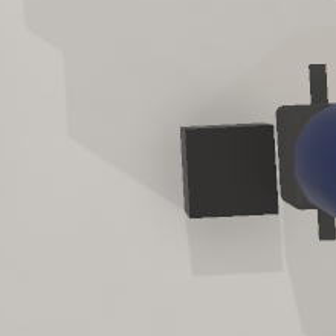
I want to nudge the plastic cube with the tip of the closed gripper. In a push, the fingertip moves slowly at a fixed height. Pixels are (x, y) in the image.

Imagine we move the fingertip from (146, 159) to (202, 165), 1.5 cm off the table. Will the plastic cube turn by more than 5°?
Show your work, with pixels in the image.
In the image, it goes mostly right.
The center of mass is at (227, 169).
The push's line passes through the center of mass.
Pushing right, through the center of mass, slides it with almost no turn.
Answer: No
